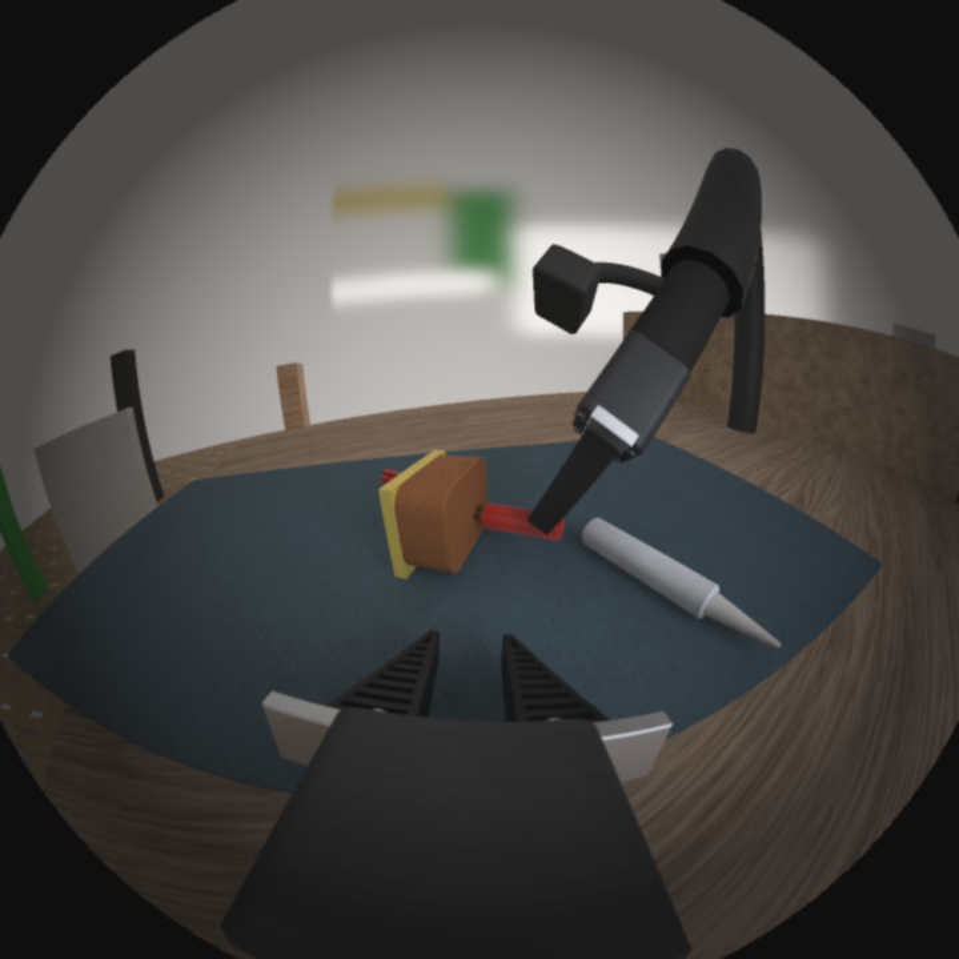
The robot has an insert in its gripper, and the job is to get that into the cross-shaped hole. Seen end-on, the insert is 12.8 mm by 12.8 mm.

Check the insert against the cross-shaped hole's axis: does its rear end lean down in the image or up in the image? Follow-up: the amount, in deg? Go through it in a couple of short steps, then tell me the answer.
Leading end at (485,515)
30 mm back along its center line: (539,523)
If it were straight, that would be at (540,520)
The difference has a component of 3.0 px down in the image
At about 1.93 px/mm, that's 3.0 / 1.93 = 1.6 mm
Its rear end leans asin(1.6 / 30) = 3° that way, so its leading end points up in the image
Answer: Down, 3°
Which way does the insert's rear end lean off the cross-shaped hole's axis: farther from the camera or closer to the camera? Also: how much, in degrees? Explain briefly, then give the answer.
If it were straight, the insert would be seen about 75° from end-on
It's seen about 70° from end-on
Its rear end leans 75 - 70 = 5° closer to the camera, so its leading end points farther from the camera
Answer: Closer, 5°
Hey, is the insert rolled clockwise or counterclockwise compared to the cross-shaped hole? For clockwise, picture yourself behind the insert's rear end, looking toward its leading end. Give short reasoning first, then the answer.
Across its leading end, its midline runs from (483,526) to (487,503)
Matched to the cross-shaped hole, that would run from (485,525) to (485,504)
So it's rolled about 24° clockwise
Answer: Clockwise
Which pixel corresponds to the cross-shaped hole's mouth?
(476,513)
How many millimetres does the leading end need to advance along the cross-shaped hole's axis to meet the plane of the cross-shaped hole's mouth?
5.2 mm
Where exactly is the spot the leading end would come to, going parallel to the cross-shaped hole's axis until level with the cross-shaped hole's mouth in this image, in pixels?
(476,514)
